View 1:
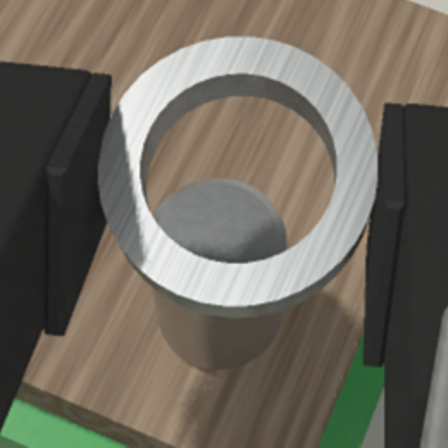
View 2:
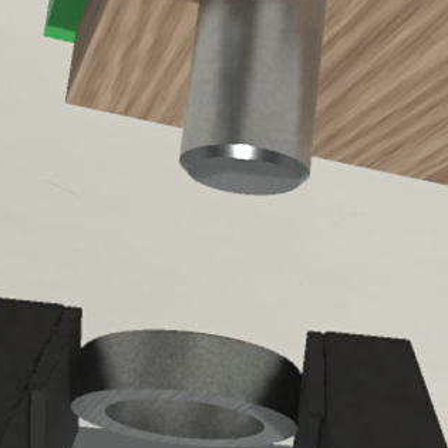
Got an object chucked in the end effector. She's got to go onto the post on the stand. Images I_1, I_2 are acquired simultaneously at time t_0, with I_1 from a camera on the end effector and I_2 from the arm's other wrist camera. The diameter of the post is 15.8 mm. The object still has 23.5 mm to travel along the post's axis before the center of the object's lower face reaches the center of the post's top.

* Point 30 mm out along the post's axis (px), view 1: [207, 119]
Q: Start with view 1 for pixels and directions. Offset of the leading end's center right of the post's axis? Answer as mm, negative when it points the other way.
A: +2.8
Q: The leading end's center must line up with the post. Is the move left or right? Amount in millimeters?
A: Left, 2.8 mm
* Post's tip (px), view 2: [243, 177]
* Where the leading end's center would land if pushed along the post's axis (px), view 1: [242, 270]
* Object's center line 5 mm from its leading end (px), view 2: [186, 409]
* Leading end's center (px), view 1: [241, 184]
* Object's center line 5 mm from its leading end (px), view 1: [239, 169]
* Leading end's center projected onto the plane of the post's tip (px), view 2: [214, 165]
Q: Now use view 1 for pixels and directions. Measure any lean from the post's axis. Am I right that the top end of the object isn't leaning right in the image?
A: Yes
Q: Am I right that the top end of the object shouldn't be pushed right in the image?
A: No
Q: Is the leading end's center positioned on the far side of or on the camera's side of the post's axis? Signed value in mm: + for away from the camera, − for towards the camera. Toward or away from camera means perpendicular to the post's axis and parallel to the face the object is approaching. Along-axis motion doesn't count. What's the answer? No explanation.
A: -3.7
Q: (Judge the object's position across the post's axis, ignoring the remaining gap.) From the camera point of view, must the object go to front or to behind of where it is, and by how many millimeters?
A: To behind, 3.7 mm
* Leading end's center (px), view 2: [191, 365]
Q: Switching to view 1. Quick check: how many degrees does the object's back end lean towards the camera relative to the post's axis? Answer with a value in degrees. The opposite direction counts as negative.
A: +8
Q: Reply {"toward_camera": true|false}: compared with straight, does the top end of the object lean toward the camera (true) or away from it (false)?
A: {"toward_camera": true}
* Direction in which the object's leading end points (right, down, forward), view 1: [-0.06, 0.37, 0.93]
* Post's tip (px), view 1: [215, 239]
